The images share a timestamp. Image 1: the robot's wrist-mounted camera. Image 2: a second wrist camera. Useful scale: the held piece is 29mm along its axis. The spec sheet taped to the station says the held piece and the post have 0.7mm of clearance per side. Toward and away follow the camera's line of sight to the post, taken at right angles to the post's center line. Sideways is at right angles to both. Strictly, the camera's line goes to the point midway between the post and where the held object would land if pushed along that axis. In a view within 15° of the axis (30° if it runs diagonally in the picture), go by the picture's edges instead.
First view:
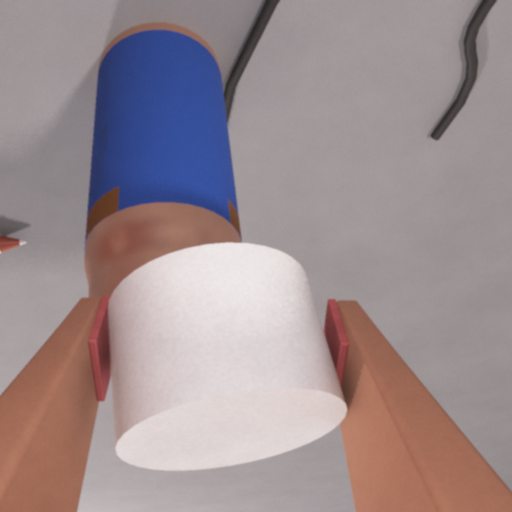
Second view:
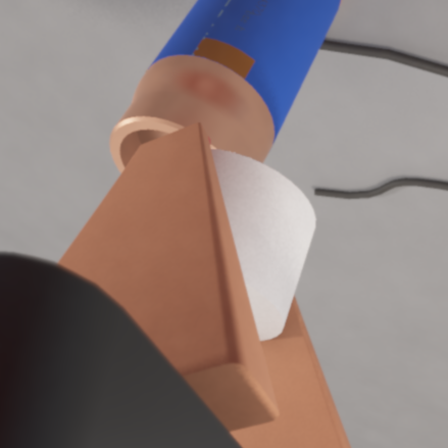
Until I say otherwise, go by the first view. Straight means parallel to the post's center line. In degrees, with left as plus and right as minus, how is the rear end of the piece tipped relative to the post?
-5°
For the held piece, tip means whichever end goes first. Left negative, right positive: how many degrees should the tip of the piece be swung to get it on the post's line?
5°
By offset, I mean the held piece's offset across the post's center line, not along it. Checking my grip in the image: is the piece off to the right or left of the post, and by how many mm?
Right, 10.0 mm
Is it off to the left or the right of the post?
right
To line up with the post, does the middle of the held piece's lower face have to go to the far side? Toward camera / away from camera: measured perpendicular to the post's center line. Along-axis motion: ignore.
yes
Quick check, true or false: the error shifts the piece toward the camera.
True
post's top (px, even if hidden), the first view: (166, 331)
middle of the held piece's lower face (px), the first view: (209, 303)
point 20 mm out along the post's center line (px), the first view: (168, 411)
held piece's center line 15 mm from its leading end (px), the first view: (220, 366)
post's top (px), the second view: (172, 173)
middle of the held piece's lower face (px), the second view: (235, 203)
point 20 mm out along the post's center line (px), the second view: (138, 230)
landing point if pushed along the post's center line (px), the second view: (238, 197)
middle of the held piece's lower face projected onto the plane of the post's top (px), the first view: (208, 295)
